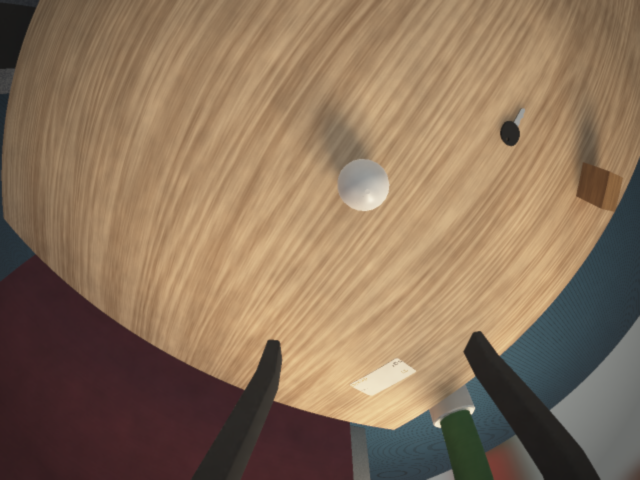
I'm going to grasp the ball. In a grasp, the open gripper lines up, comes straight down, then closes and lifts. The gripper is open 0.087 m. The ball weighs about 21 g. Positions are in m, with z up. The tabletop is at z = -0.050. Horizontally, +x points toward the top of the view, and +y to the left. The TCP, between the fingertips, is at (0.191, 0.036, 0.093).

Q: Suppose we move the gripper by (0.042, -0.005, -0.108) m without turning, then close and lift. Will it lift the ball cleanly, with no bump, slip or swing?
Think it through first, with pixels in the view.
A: Open fingertips: (305, 188) and (421, 192)
Their height above the table: 0.035 m
Way in: clear.
The fingers overlap it by 0.005 m from their tips.
They meet a corner or a slope.
That's too steep for friction to hold.
Answer: No.

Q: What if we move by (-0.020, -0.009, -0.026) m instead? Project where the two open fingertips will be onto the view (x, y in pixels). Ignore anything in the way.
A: (306, 339) and (452, 333)

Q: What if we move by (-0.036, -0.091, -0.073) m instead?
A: (418, 304) and (505, 297)

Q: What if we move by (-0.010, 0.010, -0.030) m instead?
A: (272, 320) and (427, 319)

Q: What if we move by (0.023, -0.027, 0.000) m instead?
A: (348, 313) and (526, 300)
